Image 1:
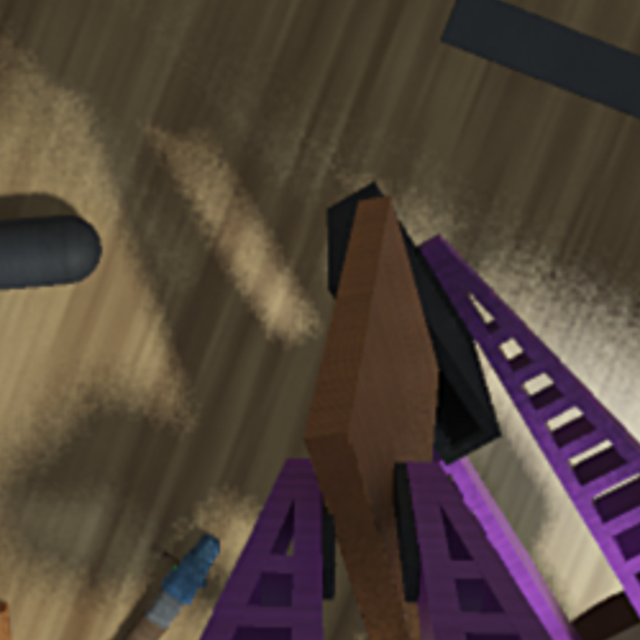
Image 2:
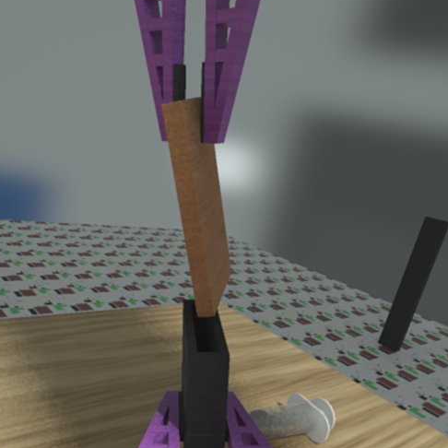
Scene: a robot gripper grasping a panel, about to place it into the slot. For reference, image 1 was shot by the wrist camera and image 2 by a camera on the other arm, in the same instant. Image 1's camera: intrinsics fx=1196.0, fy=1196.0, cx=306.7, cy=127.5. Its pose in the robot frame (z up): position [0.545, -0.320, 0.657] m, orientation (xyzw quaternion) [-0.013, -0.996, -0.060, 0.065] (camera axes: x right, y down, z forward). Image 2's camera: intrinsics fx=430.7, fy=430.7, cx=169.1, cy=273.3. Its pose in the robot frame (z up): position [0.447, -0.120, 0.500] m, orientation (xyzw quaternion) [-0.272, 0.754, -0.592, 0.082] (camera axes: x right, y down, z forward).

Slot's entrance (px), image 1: [416, 364]
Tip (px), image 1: [399, 286]
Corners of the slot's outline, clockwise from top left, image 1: [350, 294], [380, 277], [481, 431], [452, 447]
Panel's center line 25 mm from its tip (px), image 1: [388, 364]
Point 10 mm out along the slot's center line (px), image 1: [421, 389]
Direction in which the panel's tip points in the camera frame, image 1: [0.14, -0.38, 0.92]
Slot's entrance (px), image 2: [203, 323]
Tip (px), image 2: [216, 292]
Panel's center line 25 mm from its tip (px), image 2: [206, 229]
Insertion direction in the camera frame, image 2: [-0.01, 0.94, 0.33]
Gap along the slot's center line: 0.45 cm
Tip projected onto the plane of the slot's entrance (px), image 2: [215, 303]
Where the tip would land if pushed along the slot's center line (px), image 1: [398, 277]

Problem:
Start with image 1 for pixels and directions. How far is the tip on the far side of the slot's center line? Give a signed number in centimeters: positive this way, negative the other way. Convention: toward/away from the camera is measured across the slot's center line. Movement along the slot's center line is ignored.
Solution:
-1.78

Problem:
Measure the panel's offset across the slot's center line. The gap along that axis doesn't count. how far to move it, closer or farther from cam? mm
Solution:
farther, 17.8 mm

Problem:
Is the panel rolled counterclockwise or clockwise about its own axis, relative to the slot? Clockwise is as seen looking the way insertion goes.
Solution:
Clockwise

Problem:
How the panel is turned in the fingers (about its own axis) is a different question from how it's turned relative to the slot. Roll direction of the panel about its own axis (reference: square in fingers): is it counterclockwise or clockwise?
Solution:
Counterclockwise

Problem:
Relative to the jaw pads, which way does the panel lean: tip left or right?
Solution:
Right

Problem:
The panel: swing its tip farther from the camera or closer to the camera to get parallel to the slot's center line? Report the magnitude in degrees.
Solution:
6 deg farther

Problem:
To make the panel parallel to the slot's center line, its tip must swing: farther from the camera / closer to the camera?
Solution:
Farther

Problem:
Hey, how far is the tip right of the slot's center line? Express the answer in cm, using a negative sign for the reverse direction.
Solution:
-0.07

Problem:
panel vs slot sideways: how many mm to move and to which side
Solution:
0.7 mm, right

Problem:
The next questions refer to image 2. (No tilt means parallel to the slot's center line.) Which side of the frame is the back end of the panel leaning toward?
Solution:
Left

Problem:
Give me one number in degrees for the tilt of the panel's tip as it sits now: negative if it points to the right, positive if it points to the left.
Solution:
-10°
